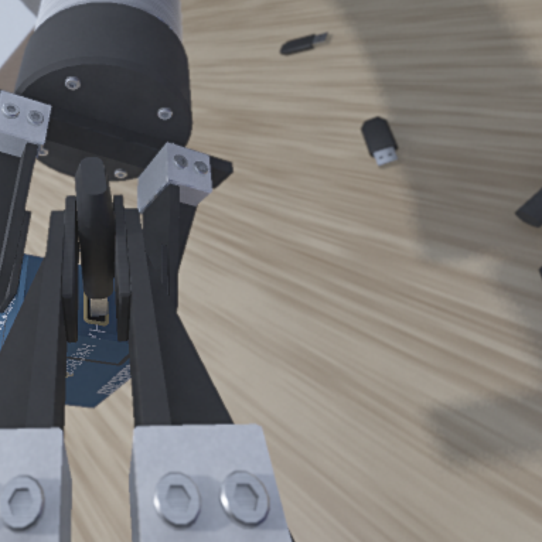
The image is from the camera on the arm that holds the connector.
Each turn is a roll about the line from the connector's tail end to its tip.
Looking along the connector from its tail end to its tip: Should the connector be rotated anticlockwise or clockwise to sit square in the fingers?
clockwise
